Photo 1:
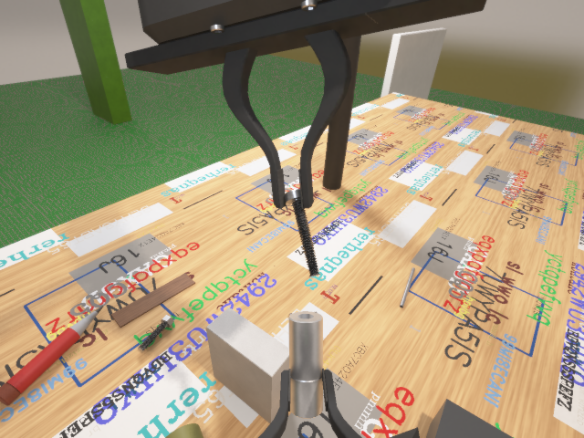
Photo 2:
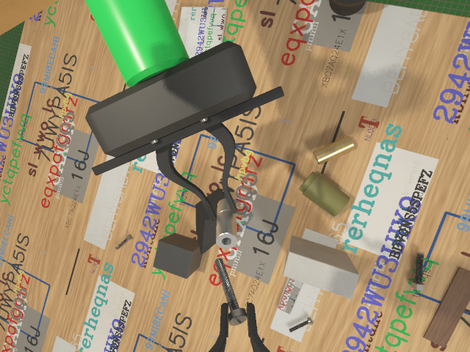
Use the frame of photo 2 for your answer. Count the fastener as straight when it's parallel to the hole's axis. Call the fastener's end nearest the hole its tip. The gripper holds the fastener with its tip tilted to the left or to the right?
The tip is tilted to the left.

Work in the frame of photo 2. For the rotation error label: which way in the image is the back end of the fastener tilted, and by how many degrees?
Right, 17°

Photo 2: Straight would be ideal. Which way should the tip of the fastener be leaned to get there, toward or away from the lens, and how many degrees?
Away from the lens, 7°

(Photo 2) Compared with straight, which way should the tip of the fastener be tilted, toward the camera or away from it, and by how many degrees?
Away from the camera, 7°

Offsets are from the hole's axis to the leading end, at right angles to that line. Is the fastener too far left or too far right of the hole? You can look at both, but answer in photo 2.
left

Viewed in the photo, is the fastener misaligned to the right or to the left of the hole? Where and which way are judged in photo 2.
Left

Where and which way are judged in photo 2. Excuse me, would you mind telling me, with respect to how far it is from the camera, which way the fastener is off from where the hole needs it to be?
Too near the camera

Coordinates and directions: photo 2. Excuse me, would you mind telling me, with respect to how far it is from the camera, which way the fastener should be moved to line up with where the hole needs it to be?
Farther from the camera

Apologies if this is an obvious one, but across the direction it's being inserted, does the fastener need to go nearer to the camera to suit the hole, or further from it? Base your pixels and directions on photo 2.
further
